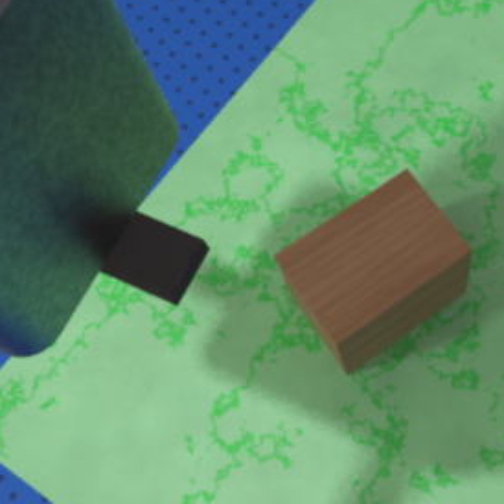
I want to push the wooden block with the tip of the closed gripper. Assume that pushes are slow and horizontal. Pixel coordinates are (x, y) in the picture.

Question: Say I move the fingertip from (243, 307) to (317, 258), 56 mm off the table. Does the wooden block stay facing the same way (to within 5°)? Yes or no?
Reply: No
